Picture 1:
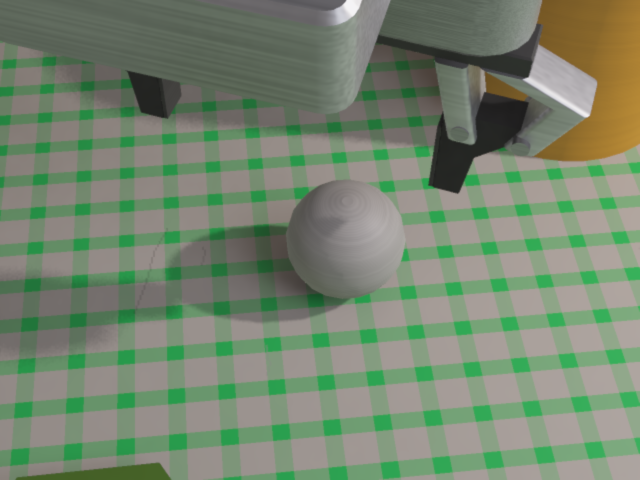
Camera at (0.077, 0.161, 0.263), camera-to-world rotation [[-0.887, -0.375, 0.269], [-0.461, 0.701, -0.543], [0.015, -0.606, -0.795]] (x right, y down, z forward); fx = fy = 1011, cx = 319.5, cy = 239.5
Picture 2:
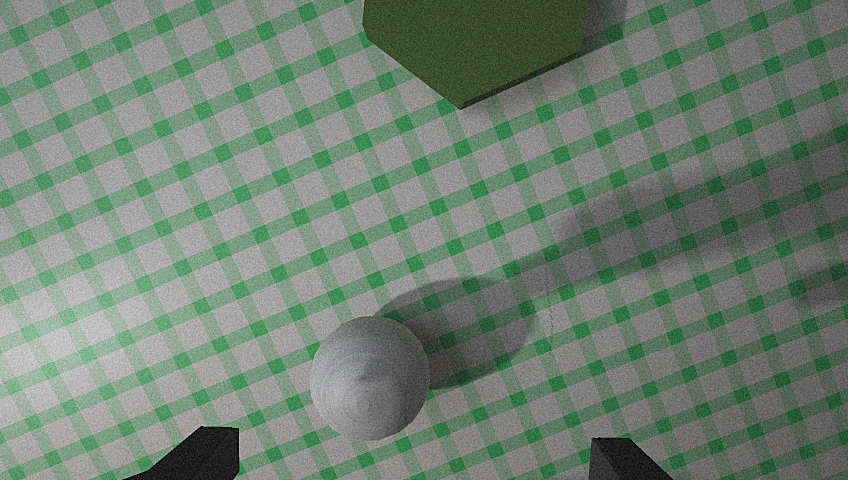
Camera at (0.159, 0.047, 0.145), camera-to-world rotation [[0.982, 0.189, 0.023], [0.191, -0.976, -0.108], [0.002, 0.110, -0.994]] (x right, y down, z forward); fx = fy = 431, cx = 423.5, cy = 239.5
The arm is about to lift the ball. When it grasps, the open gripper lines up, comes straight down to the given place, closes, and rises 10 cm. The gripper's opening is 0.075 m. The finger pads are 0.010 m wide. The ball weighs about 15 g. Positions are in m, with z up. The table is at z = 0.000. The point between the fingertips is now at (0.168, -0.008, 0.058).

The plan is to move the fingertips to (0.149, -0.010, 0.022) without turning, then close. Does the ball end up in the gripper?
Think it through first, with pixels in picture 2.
Open fingertips: (228, 373) and (480, 381)
Their height above the table: 0.022 m
Way in: clear.
The fingers overlap it by 0.015 m from their tips.
Width at the pads: 0.035 m
Once gripped, the pads press on it about 10° from head-on.
Weight: about 15 g
Center of mass: (370, 375), 0.001 m horizontally from the middle of where it's gripped
The pads can hold that.
Answer: Yes.
